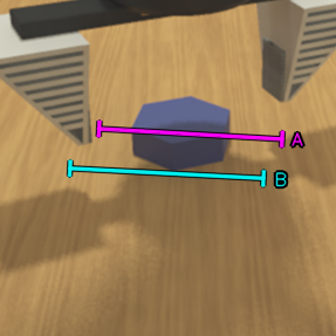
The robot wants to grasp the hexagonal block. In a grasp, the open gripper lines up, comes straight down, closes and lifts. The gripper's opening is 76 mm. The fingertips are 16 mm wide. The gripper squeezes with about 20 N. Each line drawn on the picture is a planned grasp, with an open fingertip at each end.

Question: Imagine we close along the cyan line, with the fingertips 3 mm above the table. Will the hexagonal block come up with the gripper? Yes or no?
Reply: No
